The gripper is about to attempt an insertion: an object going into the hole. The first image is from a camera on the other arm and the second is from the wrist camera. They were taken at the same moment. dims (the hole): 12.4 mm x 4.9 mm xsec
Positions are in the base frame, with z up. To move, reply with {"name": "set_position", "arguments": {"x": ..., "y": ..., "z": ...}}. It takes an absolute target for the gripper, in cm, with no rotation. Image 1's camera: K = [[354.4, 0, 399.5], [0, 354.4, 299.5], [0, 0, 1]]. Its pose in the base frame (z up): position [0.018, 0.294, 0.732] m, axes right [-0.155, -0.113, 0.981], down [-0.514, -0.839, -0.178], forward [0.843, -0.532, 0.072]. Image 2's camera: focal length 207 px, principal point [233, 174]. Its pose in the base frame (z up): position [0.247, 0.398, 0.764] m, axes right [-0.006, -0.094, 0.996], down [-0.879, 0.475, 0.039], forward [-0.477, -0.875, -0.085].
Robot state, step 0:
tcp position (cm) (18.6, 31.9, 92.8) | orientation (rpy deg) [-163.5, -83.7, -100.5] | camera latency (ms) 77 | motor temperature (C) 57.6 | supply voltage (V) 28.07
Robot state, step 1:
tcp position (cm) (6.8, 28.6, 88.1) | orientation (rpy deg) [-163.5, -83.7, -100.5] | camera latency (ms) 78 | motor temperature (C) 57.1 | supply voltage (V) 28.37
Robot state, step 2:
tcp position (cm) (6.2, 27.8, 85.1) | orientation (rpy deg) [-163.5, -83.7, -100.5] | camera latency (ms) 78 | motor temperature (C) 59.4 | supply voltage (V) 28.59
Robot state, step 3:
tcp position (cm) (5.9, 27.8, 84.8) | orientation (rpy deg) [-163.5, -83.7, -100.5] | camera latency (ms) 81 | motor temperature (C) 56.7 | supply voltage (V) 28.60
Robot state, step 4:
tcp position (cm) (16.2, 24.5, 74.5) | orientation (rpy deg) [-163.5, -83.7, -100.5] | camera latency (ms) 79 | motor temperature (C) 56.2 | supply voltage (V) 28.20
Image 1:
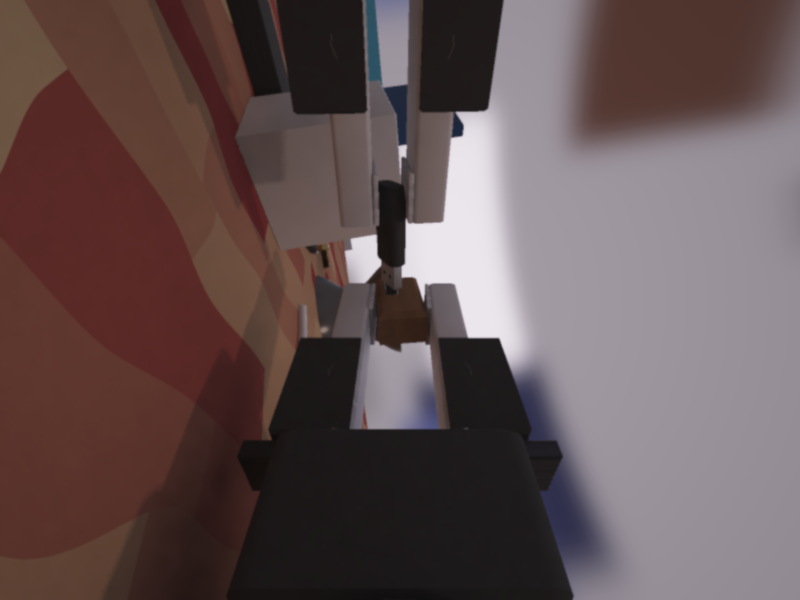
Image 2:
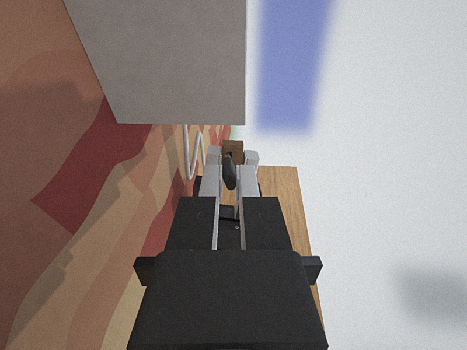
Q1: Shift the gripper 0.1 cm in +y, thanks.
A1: {"name": "set_position", "arguments": {"x": 16.2, "y": 24.6, "z": 74.5}}
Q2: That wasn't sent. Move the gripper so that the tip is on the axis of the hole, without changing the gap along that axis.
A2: {"name": "set_position", "arguments": {"x": 16.3, "y": 24.5, "z": 74.5}}
